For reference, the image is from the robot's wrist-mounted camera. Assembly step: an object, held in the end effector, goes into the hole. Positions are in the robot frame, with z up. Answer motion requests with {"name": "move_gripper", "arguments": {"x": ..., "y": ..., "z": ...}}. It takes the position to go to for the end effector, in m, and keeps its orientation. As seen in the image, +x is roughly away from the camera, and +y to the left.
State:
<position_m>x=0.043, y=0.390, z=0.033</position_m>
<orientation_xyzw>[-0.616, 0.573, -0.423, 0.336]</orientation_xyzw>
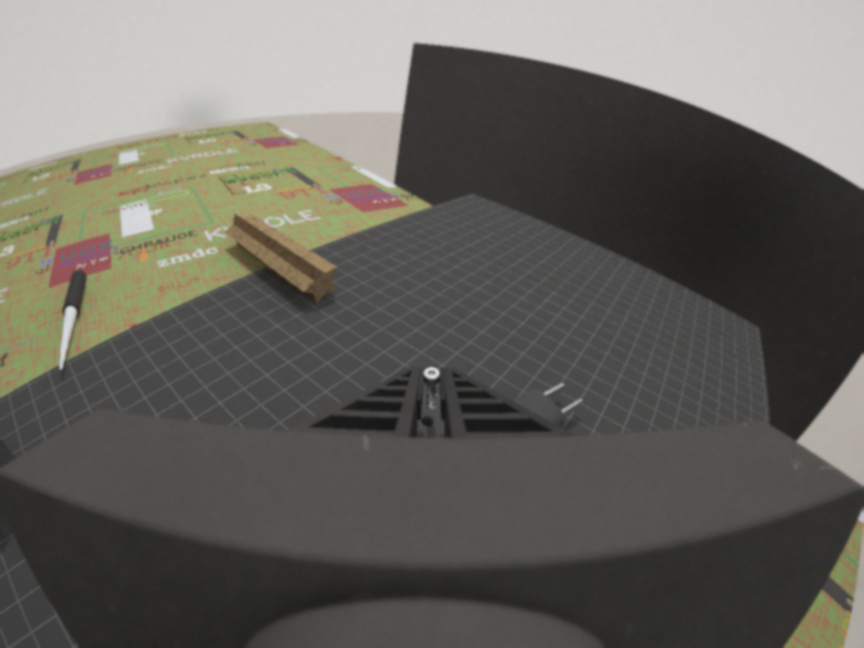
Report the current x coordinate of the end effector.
0.043
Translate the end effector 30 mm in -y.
{"name": "move_gripper", "arguments": {"x": 0.043, "y": 0.360, "z": 0.033}}
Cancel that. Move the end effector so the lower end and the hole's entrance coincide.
{"name": "move_gripper", "arguments": {"x": 0.043, "y": 0.390, "z": 0.023}}
